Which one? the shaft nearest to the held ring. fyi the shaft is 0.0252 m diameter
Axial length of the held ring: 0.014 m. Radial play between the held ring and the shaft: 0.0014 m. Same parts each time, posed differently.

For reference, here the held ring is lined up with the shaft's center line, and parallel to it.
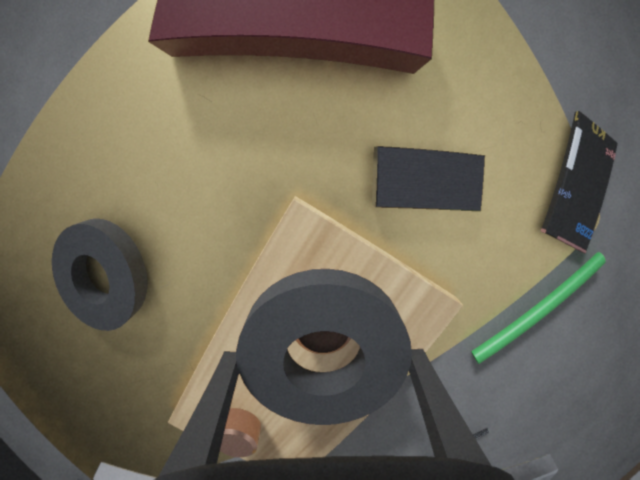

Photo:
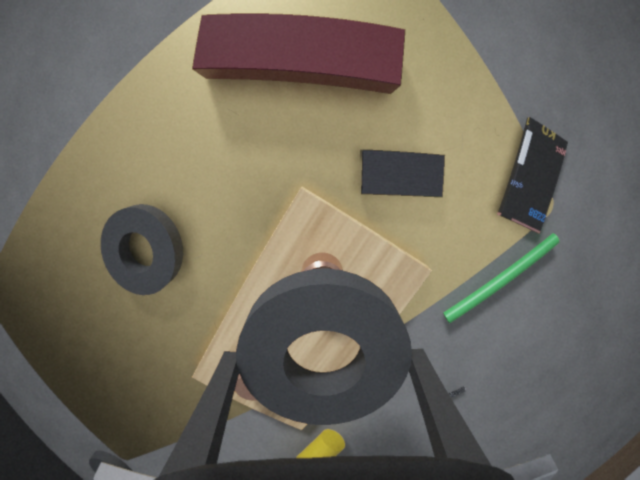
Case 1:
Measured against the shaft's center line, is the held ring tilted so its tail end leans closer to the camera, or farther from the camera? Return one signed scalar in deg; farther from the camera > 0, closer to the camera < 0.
0.0

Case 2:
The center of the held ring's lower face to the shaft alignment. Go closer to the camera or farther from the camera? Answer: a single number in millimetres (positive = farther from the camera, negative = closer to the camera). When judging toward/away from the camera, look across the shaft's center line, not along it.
-0.1

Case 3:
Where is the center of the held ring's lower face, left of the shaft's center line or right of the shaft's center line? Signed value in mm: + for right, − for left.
-0.5

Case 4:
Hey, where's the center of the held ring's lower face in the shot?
(323,343)

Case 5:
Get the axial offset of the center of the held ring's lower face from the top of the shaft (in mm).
59.1 mm

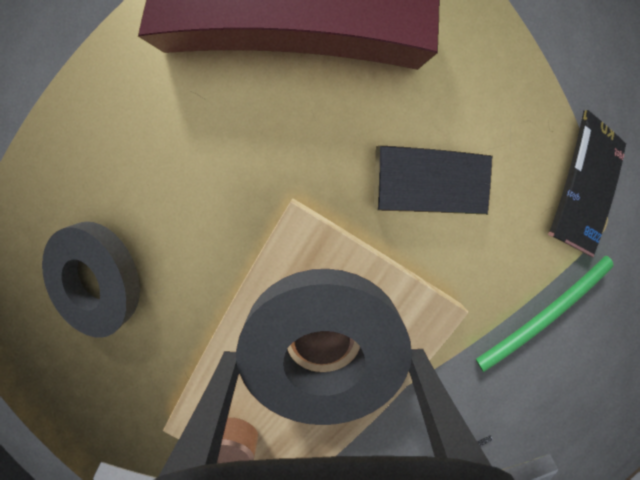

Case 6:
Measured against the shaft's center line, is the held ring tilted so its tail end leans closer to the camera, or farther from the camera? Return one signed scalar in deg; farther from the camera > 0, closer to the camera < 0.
0.0

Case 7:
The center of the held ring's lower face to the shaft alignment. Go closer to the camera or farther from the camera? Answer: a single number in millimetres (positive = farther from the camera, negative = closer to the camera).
0.1

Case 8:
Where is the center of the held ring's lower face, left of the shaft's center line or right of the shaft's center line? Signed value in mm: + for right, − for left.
0.5

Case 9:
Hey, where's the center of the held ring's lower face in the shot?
(323,343)

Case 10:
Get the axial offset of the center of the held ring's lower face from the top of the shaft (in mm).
0.8 mm

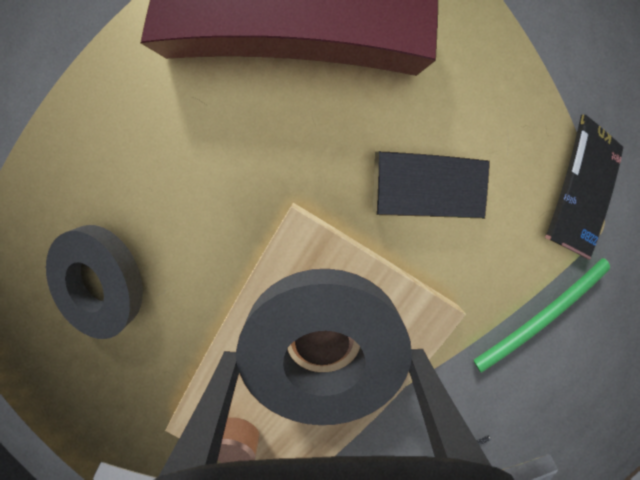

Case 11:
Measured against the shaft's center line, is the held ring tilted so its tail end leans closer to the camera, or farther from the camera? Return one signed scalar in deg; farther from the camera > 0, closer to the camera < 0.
-0.4

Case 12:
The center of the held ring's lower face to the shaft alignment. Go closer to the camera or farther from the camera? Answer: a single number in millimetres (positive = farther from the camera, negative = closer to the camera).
2.3

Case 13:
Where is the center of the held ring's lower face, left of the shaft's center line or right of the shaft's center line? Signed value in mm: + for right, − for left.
0.6

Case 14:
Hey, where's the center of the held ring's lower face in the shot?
(323,343)

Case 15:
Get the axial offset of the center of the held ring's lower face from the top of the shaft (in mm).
3.1 mm

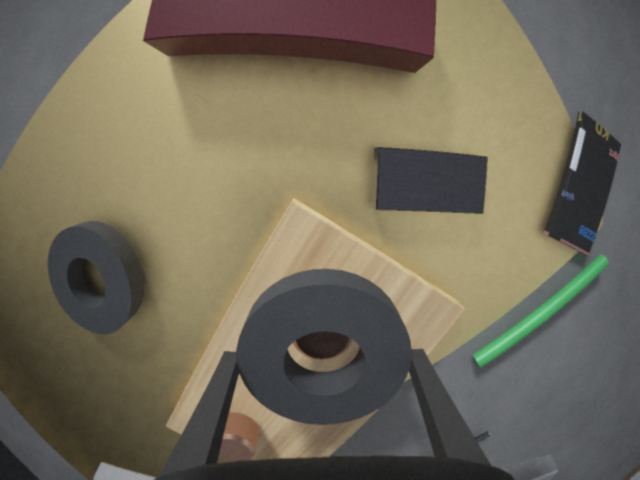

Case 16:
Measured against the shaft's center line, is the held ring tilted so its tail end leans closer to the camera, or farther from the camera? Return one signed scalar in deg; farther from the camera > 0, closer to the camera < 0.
0.2

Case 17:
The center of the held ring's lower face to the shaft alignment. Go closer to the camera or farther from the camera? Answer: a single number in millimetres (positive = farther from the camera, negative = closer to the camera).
0.7

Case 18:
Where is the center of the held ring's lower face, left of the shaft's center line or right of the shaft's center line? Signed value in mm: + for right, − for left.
0.5

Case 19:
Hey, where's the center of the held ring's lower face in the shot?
(323,343)

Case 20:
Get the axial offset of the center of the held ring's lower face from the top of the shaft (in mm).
5.4 mm

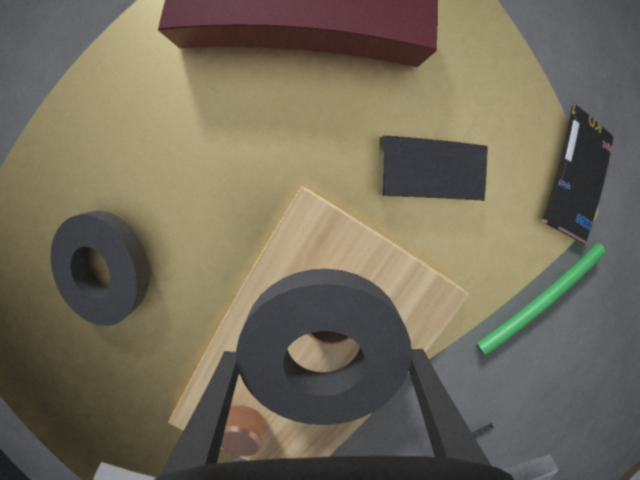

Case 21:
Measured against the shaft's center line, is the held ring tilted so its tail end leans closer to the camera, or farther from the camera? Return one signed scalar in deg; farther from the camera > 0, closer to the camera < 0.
1.2

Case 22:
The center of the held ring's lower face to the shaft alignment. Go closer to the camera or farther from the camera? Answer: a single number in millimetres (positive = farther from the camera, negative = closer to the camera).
-5.1

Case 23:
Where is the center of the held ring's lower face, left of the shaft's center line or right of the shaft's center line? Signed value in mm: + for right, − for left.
-4.4

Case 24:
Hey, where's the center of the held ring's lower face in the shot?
(323,343)

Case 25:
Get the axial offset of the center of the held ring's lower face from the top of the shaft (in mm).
8.5 mm

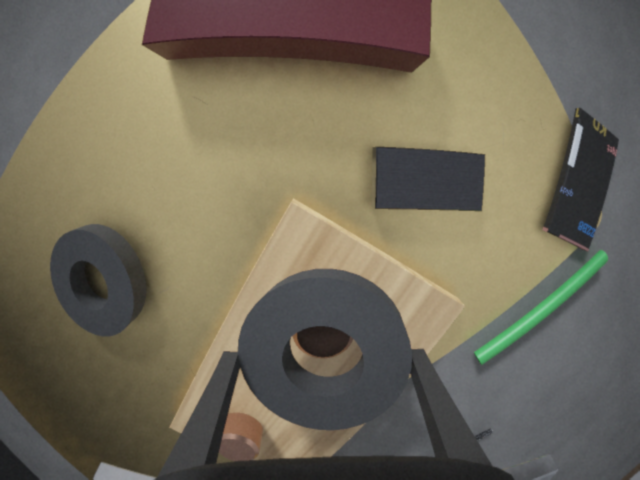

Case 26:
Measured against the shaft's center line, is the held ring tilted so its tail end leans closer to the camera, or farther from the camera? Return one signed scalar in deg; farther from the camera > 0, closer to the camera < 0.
-7.8

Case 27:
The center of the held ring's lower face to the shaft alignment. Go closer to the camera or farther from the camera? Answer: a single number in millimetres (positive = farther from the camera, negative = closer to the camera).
-0.5

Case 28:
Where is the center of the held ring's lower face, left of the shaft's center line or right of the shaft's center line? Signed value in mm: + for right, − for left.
1.1

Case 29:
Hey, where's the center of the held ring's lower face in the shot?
(326,345)

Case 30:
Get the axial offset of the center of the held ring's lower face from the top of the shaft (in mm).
6.5 mm

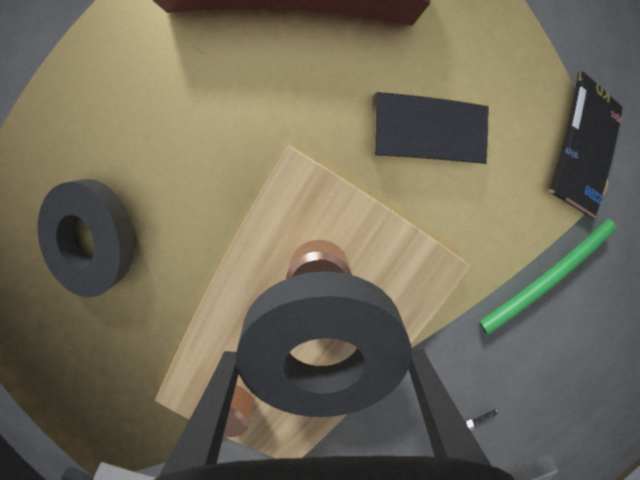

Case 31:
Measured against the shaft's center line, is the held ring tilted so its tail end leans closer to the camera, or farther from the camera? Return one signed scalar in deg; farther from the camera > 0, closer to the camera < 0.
9.0

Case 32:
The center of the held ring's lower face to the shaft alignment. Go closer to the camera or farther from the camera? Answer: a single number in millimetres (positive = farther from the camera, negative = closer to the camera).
-20.1

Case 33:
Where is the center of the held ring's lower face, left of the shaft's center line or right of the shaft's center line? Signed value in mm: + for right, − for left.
0.8

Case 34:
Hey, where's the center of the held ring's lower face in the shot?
(322,340)

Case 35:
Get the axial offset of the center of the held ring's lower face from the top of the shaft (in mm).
4.9 mm
